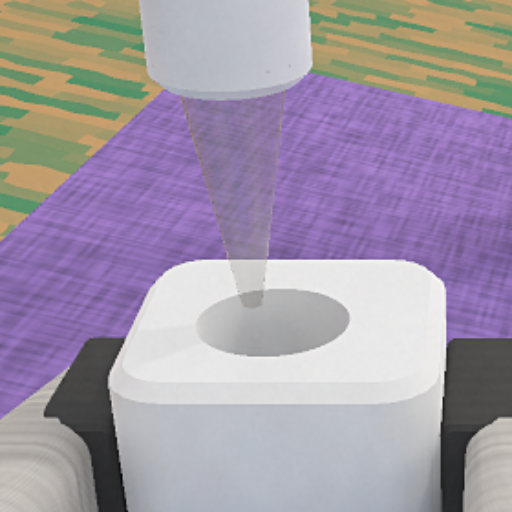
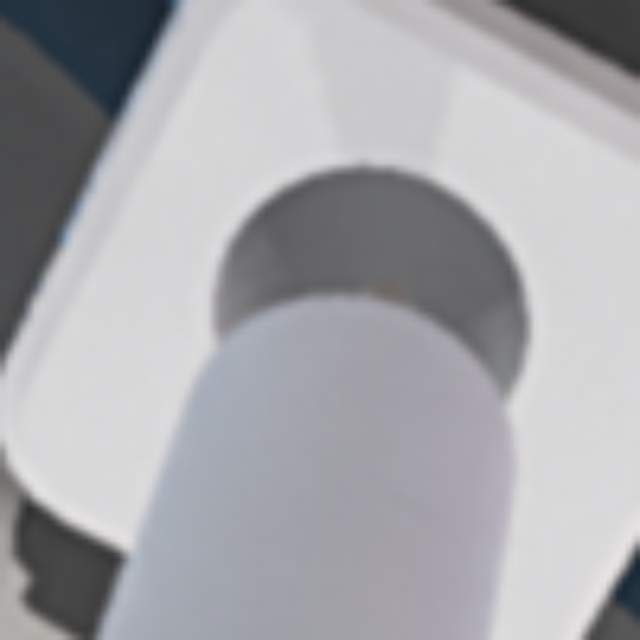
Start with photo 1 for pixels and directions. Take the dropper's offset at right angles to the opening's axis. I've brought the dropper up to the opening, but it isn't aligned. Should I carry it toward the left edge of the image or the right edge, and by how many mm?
The right edge, 1.7 mm
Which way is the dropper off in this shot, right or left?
It's off to the left.
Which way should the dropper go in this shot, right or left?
It should go right.
